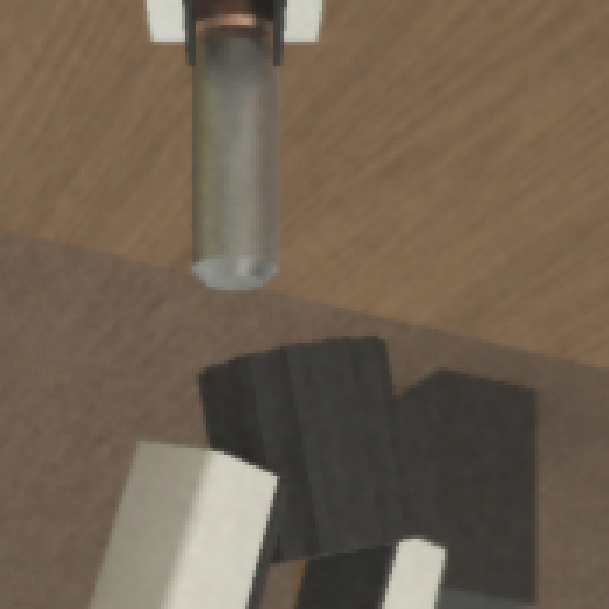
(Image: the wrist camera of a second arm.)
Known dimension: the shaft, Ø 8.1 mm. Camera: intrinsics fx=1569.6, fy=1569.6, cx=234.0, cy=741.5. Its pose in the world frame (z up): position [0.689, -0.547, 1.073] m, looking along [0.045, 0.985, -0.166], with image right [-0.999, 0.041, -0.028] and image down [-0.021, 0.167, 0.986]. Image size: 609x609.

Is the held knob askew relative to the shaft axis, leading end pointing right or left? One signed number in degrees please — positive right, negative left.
-10
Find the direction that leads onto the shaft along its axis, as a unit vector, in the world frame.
[0.02, -0.19, -0.98]
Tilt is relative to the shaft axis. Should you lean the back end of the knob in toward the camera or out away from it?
toward
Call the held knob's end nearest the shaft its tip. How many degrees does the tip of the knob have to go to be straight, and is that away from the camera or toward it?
4°, away from the camera
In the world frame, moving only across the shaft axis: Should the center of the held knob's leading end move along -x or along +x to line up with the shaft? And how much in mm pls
5.2 mm +x
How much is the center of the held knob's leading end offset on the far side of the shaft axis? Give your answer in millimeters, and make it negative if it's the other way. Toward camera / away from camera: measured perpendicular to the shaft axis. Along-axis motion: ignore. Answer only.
+3.3
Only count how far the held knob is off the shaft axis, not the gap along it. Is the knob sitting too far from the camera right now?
Yes
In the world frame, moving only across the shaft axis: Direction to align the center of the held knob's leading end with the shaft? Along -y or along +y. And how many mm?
3.4 mm -y
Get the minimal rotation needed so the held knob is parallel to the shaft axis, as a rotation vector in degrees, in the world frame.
[5, 10, -2]
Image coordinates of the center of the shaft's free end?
(235, 283)
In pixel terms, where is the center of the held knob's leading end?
(290, 358)
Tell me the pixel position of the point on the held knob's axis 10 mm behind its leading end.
(308, 462)
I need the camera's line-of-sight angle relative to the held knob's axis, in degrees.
82
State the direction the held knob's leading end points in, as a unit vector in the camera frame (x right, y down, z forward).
[-0.18, -0.98, -0.09]
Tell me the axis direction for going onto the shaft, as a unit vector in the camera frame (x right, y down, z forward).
[0.00, -1.00, -0.02]
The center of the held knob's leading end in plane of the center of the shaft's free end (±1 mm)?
no
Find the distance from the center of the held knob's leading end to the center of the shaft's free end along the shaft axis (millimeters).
6.4
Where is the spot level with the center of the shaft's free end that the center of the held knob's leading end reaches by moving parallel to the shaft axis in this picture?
(290, 292)
